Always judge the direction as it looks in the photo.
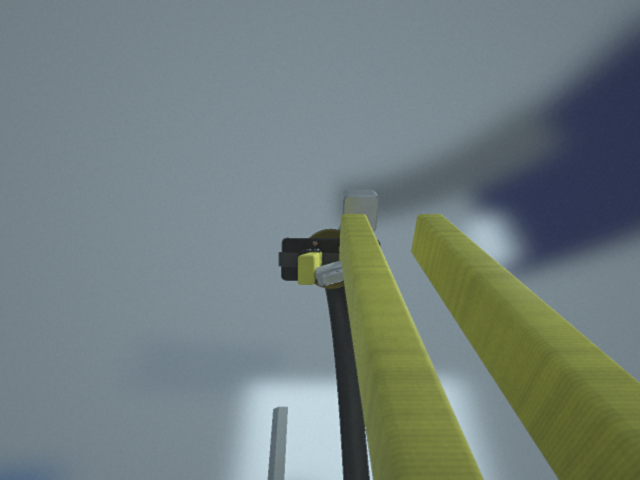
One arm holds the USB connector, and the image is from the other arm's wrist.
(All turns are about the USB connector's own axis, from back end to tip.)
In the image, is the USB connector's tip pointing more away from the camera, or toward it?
toward

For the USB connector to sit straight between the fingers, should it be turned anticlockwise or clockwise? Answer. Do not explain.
clockwise

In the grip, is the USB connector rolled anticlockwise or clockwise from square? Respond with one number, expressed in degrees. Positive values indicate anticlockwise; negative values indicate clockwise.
17
